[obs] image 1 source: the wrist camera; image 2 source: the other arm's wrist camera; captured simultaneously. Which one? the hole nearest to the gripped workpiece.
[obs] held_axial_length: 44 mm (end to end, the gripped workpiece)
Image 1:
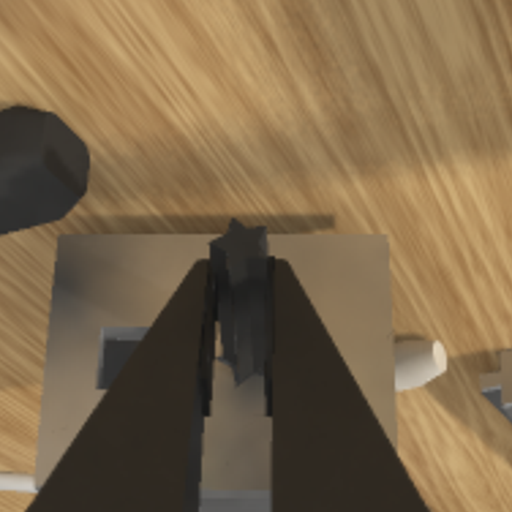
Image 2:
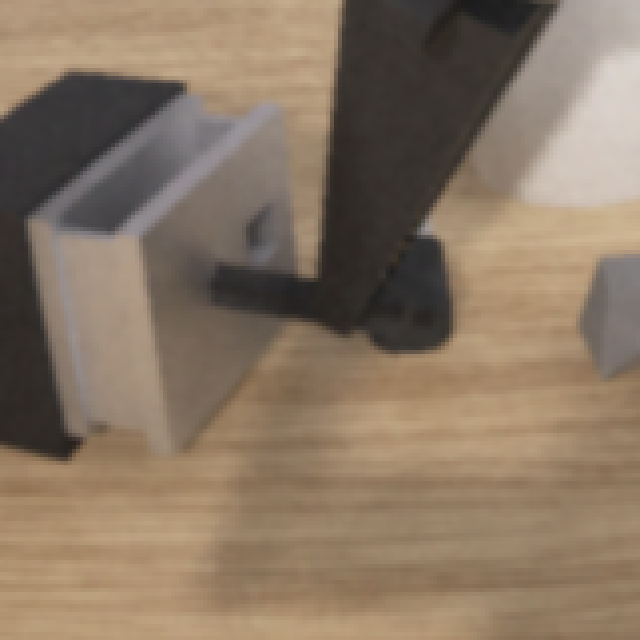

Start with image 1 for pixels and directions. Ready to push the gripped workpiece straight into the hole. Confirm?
Yes. It's lined up and straight, so slide it straight in.
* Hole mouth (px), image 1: [246, 358]
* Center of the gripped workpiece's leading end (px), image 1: [249, 358]
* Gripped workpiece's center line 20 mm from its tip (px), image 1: [245, 310]
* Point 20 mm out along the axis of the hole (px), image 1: [243, 311]
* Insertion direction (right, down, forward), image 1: [0.00, 0.46, 0.89]
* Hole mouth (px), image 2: [218, 284]
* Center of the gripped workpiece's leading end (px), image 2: [217, 285]
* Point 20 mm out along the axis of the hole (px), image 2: [302, 298]
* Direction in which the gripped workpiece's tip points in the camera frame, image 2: [-0.94, -0.08, 0.33]
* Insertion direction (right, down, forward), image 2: [-0.94, -0.08, 0.33]
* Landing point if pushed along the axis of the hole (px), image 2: [217, 285]
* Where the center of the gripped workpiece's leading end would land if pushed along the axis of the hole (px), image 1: [249, 358]
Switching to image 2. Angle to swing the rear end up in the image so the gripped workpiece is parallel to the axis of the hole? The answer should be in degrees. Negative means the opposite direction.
0
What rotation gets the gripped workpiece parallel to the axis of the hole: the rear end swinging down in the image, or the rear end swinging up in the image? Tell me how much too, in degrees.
0°
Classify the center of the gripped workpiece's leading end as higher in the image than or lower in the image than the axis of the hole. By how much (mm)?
0.2 mm lower
